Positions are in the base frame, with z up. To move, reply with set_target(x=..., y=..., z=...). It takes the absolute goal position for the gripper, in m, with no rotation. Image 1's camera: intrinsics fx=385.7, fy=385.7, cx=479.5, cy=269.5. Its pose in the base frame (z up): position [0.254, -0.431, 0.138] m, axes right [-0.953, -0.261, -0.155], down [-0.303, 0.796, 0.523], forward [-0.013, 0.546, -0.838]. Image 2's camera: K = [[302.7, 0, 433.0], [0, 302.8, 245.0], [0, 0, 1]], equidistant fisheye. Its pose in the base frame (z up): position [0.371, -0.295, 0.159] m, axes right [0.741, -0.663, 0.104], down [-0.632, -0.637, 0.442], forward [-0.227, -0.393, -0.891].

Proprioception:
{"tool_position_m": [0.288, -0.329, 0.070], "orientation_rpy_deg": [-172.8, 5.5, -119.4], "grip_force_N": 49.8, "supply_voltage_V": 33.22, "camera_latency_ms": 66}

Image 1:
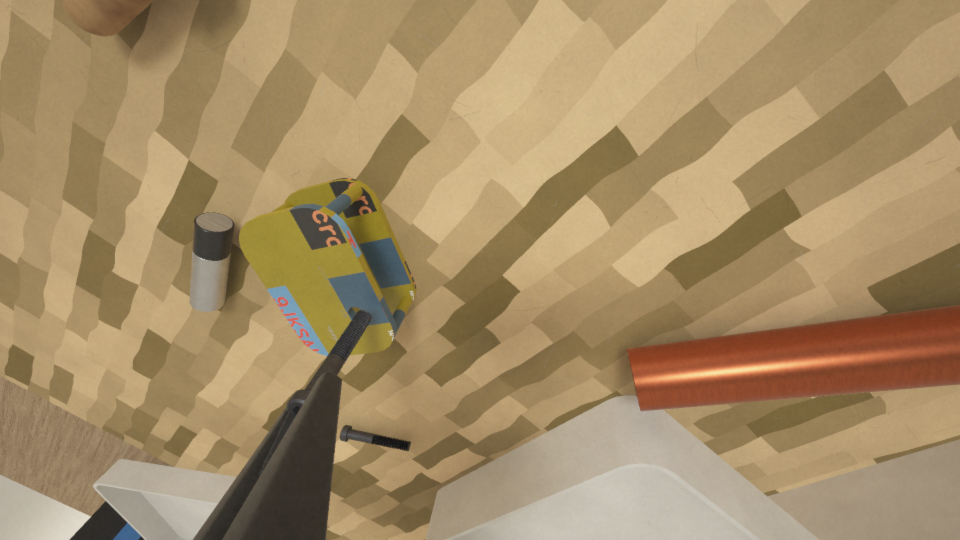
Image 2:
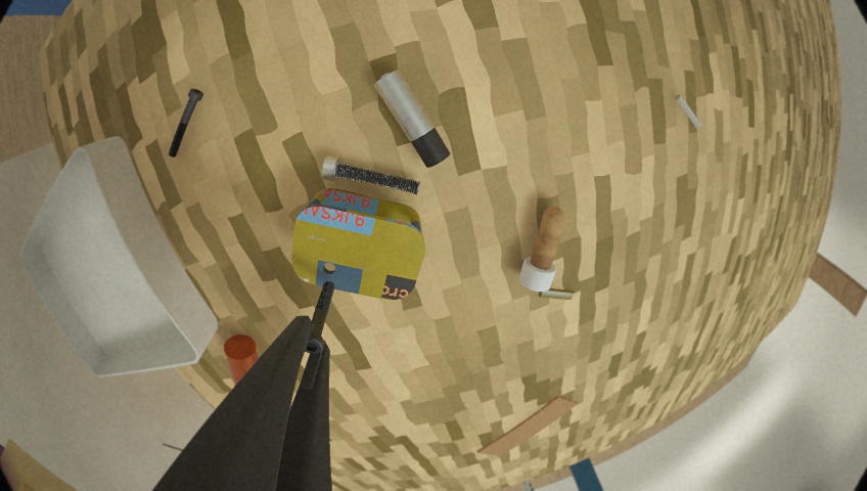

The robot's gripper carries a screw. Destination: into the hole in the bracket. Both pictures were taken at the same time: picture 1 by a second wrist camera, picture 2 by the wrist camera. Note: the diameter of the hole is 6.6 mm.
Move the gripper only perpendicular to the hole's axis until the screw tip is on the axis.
set_target(x=0.293, y=-0.324, z=0.070)
